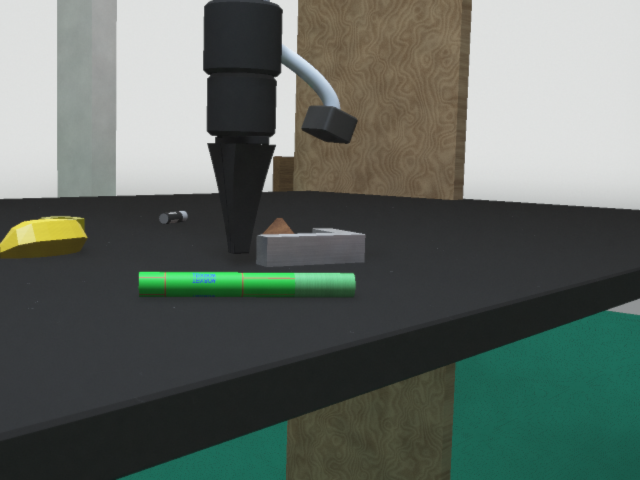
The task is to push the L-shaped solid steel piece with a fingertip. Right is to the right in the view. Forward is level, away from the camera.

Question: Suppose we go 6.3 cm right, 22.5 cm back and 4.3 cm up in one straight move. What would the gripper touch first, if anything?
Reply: Nothing
